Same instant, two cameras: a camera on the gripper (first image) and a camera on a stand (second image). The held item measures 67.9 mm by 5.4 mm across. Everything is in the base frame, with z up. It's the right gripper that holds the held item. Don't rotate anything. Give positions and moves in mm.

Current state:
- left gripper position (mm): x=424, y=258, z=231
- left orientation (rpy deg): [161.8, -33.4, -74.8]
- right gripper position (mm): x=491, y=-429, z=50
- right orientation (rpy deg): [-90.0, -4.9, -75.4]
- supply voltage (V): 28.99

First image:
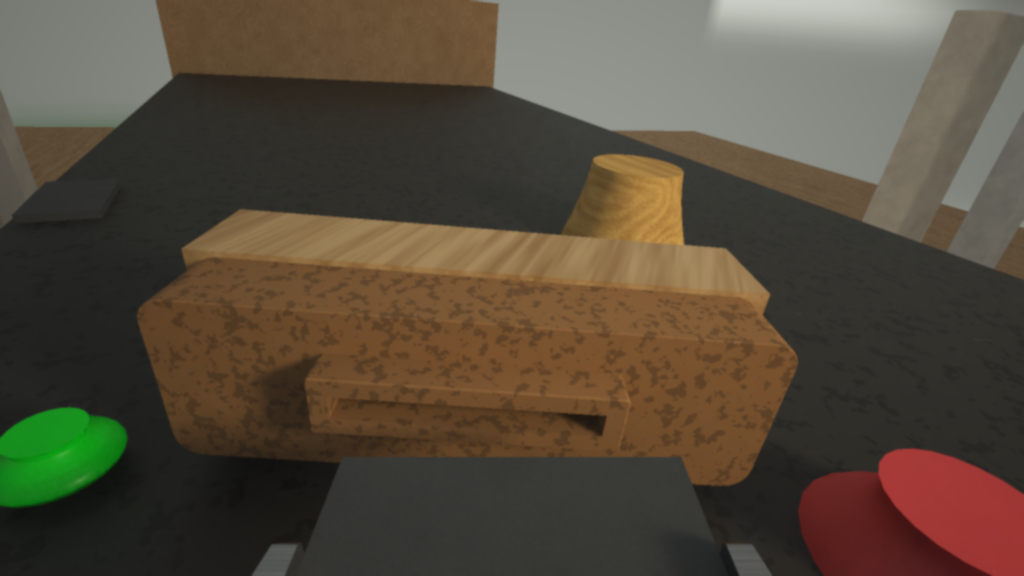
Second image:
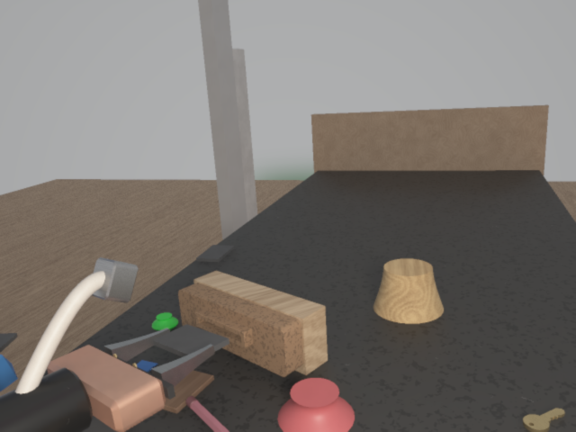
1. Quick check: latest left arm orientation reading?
[161.8, -33.4, -74.8]
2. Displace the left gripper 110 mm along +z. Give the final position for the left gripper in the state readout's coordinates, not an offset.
x=424, y=258, z=341
